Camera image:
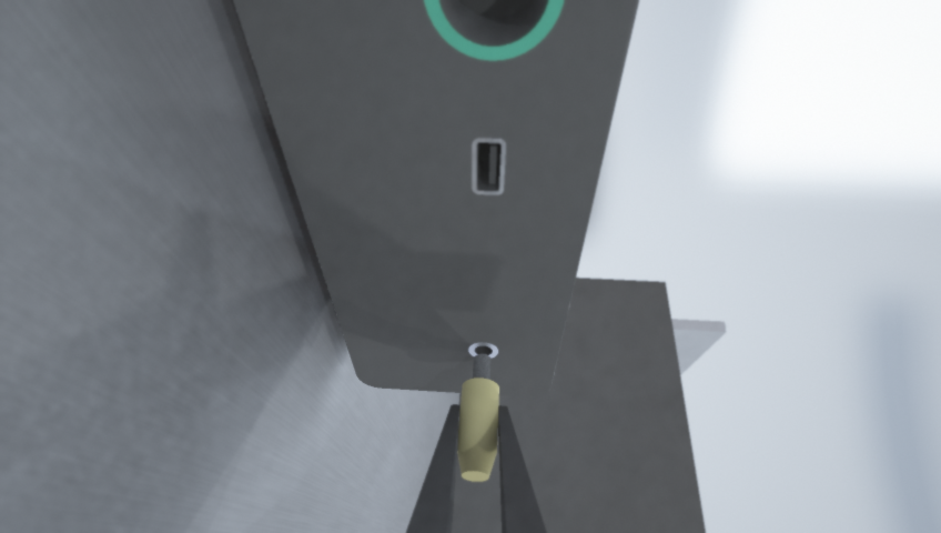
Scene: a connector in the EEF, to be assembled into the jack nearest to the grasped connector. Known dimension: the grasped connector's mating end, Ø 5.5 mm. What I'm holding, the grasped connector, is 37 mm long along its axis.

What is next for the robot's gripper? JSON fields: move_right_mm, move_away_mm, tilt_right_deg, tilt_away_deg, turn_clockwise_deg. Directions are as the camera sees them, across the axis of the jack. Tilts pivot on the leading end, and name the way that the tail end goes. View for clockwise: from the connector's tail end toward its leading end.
{"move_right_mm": 0.2, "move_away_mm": 0.0, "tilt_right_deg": 0, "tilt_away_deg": 0, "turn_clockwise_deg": 0}
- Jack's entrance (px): (483, 350)
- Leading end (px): (482, 356)
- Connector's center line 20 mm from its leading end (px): (478, 415)
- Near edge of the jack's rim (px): (483, 345)
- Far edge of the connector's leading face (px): (482, 360)
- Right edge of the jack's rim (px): (492, 351)
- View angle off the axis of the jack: 56 deg
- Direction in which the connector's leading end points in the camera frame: [0.07, -0.72, 0.69]
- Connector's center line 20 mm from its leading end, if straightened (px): (478, 415)
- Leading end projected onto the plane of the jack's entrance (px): (482, 350)
